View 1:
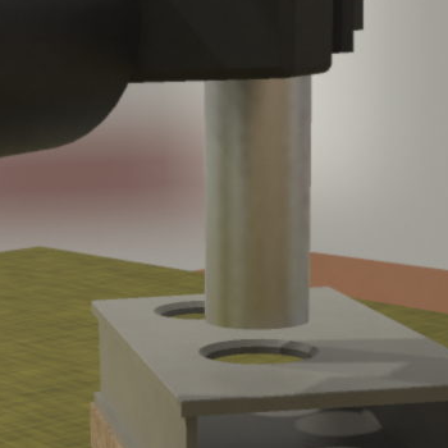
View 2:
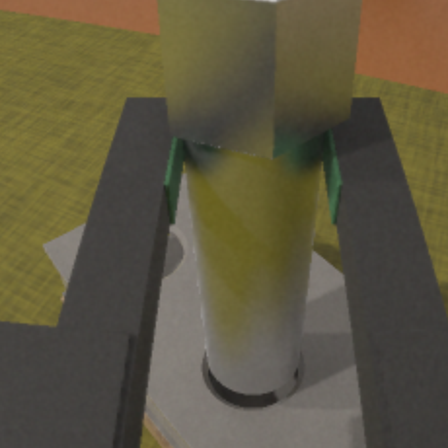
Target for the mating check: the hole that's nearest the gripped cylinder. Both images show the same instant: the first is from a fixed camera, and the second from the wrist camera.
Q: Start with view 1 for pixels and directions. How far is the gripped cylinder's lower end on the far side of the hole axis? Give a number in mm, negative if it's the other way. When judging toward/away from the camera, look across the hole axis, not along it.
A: -1.0
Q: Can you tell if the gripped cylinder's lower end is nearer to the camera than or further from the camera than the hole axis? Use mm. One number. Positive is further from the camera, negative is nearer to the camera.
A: -1.0
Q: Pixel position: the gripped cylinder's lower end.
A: (256, 320)
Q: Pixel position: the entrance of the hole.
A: (258, 351)
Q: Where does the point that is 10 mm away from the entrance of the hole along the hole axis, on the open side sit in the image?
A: (258, 318)
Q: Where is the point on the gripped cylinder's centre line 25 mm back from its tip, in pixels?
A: (257, 237)
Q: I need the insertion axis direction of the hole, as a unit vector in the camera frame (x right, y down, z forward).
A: [0.05, 0.98, 0.21]
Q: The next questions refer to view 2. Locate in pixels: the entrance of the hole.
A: (253, 365)
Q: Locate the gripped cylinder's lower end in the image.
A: (253, 354)
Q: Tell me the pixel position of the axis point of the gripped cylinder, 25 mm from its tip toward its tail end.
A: (253, 311)
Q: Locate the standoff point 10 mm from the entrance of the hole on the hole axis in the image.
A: (253, 351)
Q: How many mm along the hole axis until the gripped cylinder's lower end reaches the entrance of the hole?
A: 9.8 mm
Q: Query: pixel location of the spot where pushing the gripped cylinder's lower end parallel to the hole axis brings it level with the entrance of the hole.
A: (253, 368)
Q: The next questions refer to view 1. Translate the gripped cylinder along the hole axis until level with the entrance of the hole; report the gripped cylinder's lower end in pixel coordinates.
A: (256, 351)
